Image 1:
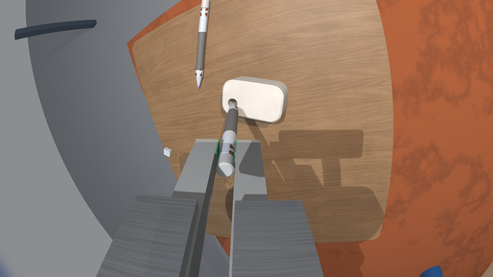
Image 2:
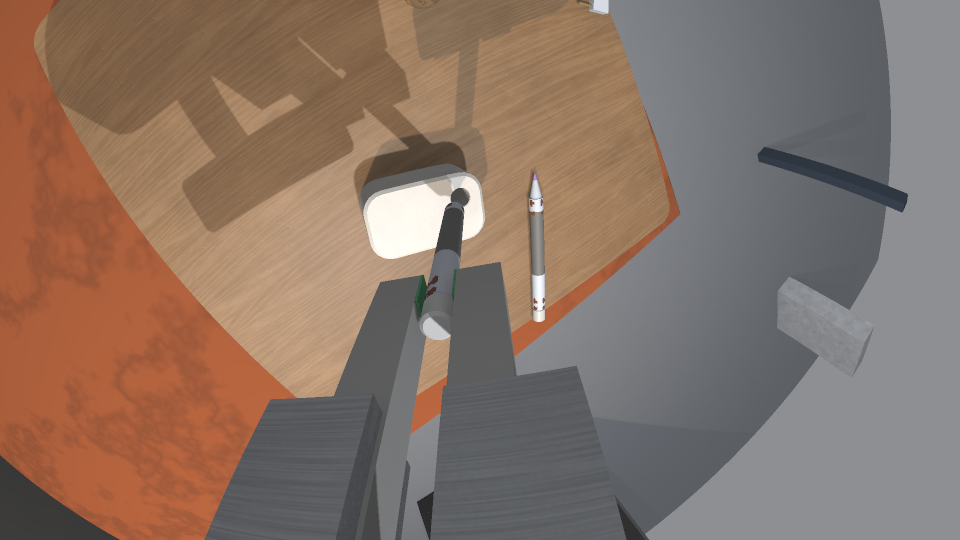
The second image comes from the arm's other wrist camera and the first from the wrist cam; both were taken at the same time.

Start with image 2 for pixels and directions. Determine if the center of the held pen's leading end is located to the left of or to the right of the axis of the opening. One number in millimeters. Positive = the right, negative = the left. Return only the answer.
-4
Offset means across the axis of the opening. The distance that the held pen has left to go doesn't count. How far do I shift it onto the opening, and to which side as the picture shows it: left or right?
4 mm to the right
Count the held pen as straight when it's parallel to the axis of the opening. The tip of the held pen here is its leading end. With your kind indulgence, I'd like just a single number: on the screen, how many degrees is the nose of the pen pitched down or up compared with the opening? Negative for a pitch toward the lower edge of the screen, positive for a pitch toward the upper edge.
+2°
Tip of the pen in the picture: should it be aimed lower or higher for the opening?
lower
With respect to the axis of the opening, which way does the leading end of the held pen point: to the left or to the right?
Right
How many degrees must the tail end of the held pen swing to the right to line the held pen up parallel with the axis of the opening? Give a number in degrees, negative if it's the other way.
20
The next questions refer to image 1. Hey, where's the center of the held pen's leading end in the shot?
(234, 105)
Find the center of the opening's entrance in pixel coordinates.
(232, 103)
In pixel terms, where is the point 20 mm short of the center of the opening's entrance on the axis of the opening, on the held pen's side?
(224, 108)
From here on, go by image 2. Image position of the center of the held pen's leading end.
(456, 201)
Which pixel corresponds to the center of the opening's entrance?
(460, 197)
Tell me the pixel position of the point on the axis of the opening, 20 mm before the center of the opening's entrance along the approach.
(473, 207)
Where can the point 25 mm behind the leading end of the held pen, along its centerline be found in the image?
(453, 217)
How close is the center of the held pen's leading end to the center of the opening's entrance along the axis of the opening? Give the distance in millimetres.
4 mm
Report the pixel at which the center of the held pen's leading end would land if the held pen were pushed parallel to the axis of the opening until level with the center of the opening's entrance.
(453, 199)
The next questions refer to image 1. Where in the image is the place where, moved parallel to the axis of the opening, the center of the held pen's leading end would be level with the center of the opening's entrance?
(235, 104)
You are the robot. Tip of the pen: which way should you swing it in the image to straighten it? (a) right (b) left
a
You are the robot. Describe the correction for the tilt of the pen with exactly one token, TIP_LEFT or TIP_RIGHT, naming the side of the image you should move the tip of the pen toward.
TIP_RIGHT
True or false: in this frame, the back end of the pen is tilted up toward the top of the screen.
False
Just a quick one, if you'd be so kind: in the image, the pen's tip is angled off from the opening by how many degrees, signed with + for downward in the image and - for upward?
-2°
